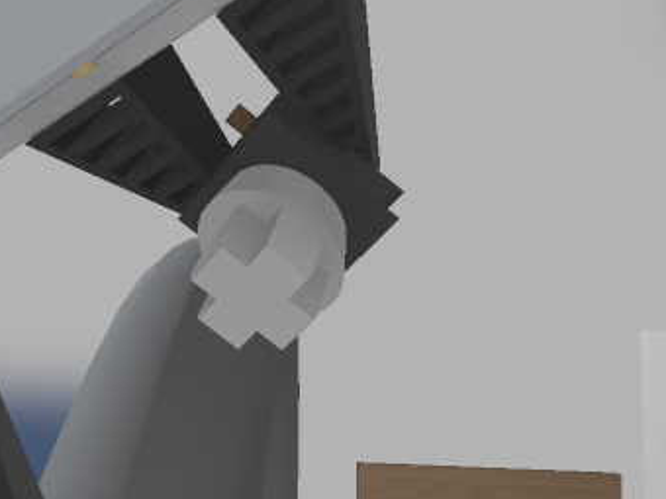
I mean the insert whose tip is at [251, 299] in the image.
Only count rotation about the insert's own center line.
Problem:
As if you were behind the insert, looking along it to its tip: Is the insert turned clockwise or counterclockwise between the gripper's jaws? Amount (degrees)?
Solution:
17° clockwise

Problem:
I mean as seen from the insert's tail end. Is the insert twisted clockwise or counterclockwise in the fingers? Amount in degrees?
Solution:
17° clockwise

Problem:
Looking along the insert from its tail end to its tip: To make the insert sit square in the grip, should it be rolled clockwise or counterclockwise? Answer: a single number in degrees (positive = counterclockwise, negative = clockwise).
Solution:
17

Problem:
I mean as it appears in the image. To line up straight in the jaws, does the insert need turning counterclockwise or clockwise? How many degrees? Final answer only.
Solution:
17° clockwise
